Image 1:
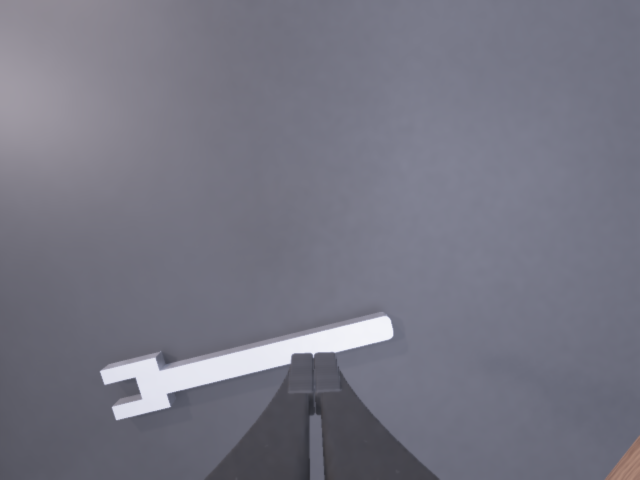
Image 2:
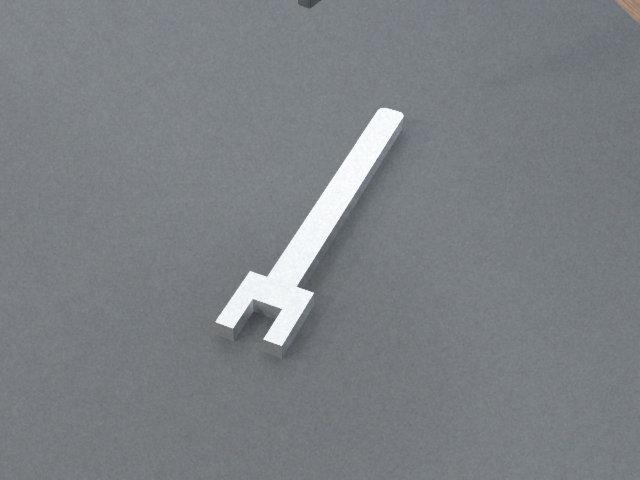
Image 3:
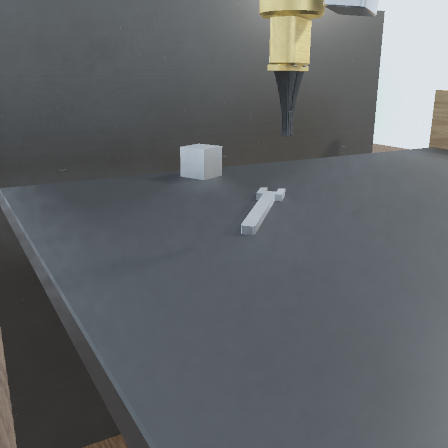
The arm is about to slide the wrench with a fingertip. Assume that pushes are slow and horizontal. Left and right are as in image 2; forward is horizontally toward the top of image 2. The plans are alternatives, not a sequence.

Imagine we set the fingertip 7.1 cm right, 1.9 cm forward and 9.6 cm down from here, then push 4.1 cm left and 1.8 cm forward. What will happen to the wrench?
It slides, and turns counterclockwise by about 15° (seen from above).

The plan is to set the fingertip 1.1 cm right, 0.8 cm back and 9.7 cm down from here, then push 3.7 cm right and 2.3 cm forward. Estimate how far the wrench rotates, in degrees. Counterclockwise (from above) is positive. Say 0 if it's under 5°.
-7

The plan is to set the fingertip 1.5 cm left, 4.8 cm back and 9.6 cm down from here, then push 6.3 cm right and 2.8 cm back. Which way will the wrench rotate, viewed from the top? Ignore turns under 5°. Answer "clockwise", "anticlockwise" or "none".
clockwise

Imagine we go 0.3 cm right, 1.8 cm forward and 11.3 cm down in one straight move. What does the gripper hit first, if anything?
The table

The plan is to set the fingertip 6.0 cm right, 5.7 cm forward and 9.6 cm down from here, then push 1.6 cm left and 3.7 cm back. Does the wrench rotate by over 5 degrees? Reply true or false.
false

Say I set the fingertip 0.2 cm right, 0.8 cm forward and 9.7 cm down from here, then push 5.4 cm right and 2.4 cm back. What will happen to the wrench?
It slides, and turns clockwise by about 20° (seen from above).

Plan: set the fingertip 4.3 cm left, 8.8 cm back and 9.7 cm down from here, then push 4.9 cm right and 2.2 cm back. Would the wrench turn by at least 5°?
Yes

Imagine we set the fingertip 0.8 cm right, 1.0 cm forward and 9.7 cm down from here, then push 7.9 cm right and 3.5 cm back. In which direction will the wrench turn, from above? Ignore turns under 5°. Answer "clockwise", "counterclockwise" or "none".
clockwise

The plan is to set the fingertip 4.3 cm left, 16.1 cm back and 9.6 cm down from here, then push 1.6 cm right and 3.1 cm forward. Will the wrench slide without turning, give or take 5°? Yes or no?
Yes

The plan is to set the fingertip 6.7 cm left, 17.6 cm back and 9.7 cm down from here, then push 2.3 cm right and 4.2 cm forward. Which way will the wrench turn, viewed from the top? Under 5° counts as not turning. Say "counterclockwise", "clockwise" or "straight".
straight
